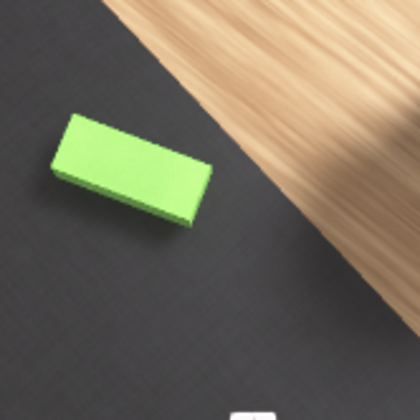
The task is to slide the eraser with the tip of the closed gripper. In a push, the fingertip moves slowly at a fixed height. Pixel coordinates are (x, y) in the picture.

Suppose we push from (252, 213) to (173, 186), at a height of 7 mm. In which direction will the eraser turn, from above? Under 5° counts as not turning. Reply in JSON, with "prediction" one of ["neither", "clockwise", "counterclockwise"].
{"prediction": "neither"}
